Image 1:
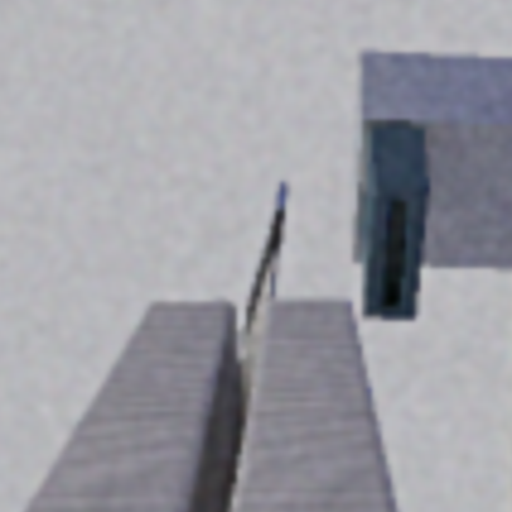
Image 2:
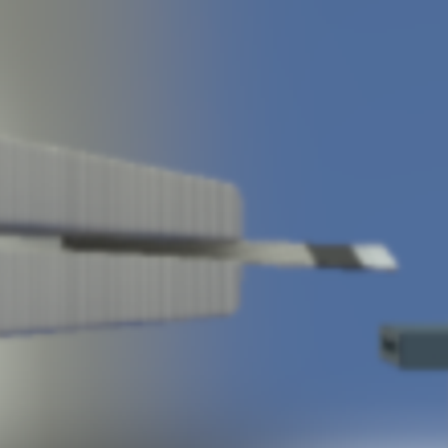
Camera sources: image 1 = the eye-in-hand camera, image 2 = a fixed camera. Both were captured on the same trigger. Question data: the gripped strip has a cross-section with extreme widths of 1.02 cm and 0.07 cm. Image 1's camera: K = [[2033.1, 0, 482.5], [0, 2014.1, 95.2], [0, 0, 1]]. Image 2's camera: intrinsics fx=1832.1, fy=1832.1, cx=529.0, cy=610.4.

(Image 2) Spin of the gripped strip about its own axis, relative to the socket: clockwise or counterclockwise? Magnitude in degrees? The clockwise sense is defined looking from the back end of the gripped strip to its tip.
11° clockwise
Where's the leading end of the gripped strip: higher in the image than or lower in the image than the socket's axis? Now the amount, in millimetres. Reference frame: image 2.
11 mm higher
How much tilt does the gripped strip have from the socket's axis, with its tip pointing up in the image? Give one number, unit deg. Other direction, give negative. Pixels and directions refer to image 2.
-3
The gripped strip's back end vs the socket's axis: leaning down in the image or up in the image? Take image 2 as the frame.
up
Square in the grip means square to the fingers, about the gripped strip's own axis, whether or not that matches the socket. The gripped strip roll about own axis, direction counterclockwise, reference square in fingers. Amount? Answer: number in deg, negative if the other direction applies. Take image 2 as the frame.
-17
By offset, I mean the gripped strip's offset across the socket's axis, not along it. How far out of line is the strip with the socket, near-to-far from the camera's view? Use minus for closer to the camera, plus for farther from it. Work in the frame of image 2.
-3 mm
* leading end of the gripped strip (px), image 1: [269, 231]
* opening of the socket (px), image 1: [395, 256]
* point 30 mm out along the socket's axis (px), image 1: [410, 484]
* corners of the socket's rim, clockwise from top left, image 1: [391, 202], [409, 203], [399, 307], [382, 307]
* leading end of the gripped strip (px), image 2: [389, 259]
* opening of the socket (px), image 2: [388, 346]
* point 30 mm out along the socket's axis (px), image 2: [147, 349]
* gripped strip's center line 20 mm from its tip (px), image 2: [227, 251]
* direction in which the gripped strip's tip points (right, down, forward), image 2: [0.96, -0.01, 0.27]
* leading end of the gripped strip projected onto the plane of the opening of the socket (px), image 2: [391, 259]
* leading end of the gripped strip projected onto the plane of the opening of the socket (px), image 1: [269, 230]
